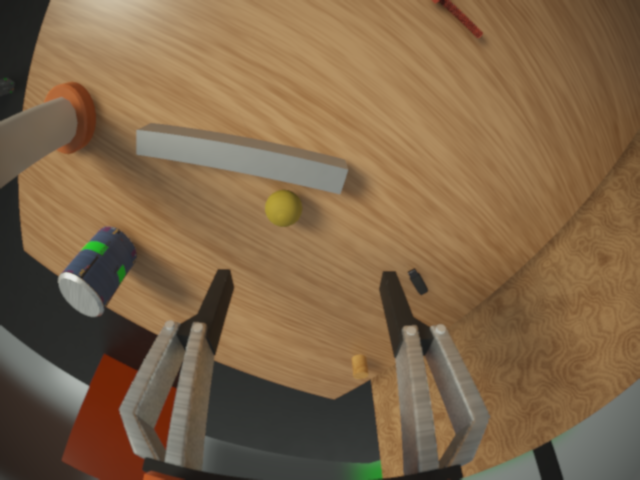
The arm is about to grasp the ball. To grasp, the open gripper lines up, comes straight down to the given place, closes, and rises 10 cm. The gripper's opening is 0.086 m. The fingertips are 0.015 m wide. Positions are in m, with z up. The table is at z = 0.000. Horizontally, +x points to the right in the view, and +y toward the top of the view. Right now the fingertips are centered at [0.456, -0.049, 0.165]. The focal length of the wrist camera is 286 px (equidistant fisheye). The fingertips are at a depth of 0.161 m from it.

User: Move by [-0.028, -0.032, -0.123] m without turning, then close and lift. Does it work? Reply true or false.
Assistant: false

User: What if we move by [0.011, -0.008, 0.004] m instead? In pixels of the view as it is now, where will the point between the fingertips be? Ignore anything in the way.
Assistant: [326, 294]

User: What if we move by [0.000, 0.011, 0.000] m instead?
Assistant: [305, 266]
